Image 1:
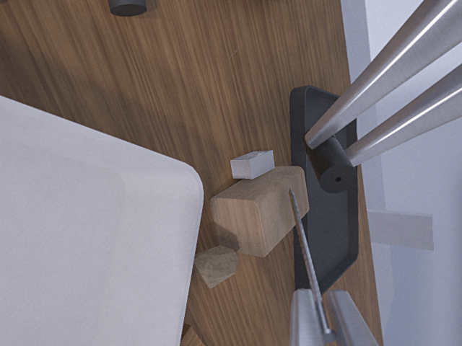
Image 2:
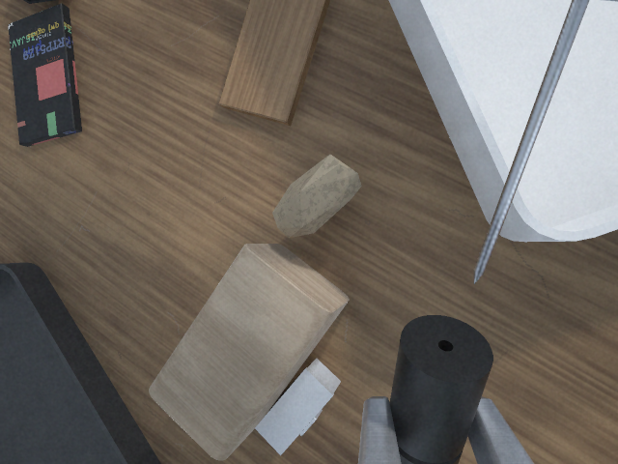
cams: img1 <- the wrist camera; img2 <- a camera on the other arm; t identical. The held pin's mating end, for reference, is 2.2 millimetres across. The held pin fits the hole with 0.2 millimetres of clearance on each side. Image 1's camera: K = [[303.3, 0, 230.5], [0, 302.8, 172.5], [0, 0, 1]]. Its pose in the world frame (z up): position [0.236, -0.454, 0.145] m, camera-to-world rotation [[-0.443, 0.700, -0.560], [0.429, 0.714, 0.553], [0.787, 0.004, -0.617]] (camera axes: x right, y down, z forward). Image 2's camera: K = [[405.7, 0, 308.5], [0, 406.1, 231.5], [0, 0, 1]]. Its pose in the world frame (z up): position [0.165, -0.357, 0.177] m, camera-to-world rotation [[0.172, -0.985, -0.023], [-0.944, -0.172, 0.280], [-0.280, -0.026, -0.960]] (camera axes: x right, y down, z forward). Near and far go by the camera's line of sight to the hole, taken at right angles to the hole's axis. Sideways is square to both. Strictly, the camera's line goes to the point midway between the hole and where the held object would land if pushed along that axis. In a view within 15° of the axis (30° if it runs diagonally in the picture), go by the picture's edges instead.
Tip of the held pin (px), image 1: [289, 188]
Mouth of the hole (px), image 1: [338, 179]
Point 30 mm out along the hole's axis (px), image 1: [366, 234]
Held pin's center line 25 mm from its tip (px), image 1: [300, 230]
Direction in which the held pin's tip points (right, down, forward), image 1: [0.01, -0.55, 0.84]
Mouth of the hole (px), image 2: [445, 345]
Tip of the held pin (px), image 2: [474, 283]
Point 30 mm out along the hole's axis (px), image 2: [484, 188]
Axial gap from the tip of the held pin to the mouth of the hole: 0.2 mm
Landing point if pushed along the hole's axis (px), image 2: [474, 284]
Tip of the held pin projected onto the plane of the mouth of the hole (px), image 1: [289, 188]

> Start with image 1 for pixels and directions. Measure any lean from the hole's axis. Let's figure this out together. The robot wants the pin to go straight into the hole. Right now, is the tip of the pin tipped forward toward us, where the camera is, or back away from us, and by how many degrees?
Back away from us, 4.3 degrees.

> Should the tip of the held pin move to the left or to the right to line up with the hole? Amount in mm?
19.5 mm right

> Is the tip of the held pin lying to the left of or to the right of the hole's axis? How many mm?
19.5 mm left

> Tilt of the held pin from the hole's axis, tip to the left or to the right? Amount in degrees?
0.9° right

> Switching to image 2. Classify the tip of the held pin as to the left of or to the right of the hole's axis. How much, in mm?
2.1 mm right

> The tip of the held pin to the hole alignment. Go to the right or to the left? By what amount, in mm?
2.1 mm left
